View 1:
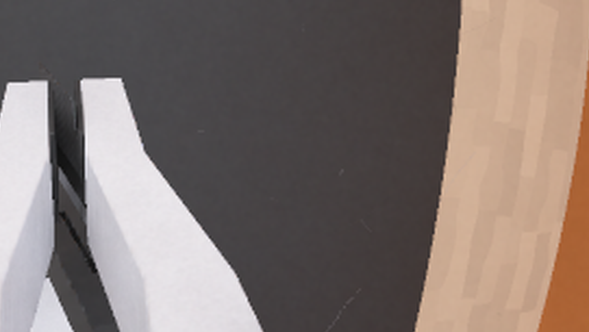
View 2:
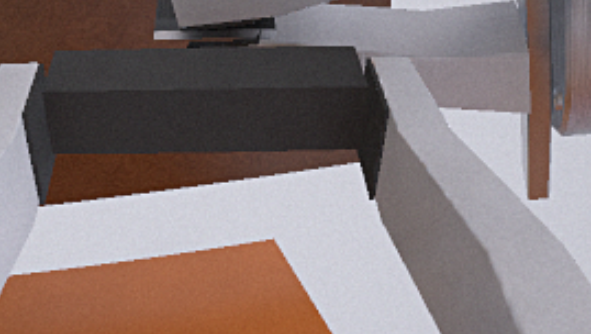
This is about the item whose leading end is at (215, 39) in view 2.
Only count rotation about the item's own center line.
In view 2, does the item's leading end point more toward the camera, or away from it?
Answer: toward
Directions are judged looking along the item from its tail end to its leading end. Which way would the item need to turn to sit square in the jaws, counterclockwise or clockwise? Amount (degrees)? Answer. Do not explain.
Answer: clockwise, 13°
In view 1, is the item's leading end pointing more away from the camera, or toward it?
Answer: away
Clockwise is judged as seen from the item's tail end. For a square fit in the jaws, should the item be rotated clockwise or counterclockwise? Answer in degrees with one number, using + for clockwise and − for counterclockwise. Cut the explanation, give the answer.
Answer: 13
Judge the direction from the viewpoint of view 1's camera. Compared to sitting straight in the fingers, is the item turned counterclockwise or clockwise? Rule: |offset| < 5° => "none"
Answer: counterclockwise
